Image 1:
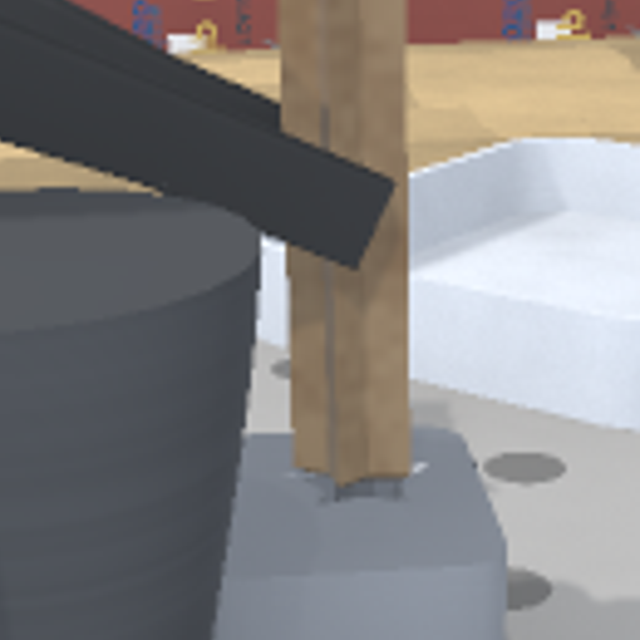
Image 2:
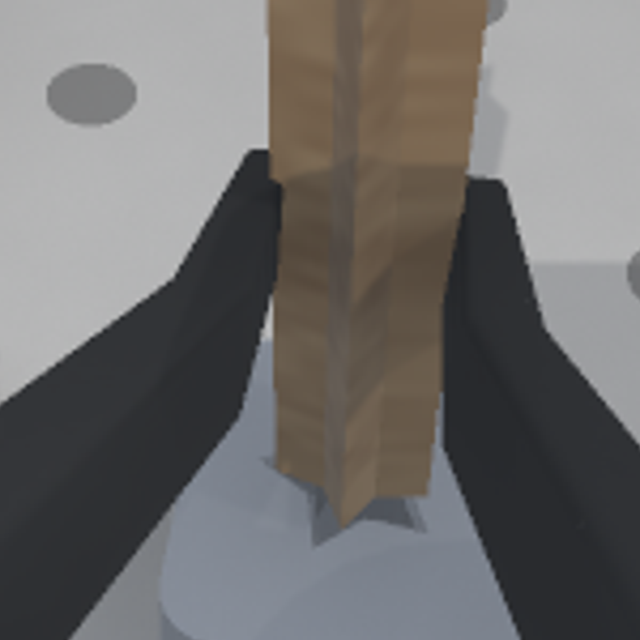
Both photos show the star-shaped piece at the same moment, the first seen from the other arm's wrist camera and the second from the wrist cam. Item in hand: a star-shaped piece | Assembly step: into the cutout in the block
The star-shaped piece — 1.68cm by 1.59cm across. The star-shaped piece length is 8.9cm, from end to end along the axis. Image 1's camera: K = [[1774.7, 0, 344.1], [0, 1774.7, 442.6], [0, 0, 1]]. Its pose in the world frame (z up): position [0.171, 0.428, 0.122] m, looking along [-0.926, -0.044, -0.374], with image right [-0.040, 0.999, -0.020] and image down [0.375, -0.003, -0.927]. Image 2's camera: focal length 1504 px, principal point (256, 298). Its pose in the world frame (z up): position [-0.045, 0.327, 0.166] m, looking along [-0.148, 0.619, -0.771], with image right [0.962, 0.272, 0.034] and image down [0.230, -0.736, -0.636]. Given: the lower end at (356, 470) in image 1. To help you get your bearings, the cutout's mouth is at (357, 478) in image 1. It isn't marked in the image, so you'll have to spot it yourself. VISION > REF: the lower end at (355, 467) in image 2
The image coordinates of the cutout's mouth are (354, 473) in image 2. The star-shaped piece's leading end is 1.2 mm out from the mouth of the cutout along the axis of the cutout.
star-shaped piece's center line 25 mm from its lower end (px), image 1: (353, 294)
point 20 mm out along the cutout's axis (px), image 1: (354, 341)
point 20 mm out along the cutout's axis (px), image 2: (370, 364)
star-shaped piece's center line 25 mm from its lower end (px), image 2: (362, 323)
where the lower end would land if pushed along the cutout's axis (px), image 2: (354, 473)
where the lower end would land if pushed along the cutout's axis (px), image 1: (357, 478)
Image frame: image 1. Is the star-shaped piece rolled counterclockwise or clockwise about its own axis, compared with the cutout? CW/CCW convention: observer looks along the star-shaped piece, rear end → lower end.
counterclockwise
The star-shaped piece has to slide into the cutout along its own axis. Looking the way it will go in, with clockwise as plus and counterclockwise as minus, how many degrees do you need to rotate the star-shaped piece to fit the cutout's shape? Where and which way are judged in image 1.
+14°
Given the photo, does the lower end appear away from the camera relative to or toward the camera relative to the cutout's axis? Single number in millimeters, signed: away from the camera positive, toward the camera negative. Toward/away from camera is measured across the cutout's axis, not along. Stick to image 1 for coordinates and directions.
0.0
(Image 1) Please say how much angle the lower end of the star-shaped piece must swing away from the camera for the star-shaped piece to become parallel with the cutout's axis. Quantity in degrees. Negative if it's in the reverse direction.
+3
